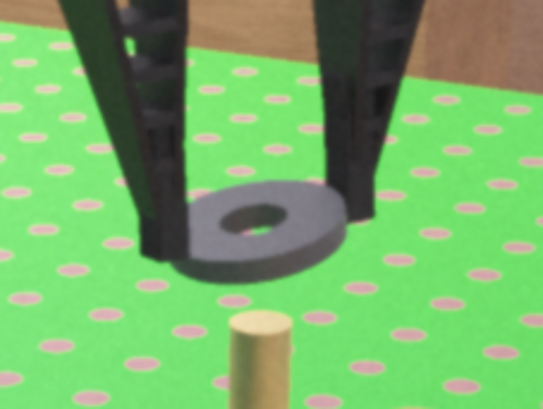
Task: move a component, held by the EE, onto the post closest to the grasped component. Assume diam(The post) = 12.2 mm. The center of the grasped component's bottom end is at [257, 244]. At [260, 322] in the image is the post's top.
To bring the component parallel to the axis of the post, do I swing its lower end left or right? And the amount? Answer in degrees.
Left, 9 deg
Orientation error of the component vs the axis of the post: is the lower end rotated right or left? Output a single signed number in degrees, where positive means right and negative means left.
9
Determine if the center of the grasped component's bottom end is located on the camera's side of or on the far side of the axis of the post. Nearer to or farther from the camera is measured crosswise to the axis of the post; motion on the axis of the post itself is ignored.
Camera's side
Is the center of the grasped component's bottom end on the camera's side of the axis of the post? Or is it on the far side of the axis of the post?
Camera's side
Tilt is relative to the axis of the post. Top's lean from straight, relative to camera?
6° toward the camera.
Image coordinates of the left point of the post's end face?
[229, 321]
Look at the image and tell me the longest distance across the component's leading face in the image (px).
182 px
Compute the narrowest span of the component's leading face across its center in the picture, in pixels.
78 px
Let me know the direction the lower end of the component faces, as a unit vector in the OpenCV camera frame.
[0.19, 0.82, 0.54]
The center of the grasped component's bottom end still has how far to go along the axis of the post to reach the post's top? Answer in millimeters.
19 mm
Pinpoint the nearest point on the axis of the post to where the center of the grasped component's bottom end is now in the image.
[263, 230]
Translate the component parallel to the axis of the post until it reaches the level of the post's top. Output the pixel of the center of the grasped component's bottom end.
[254, 337]
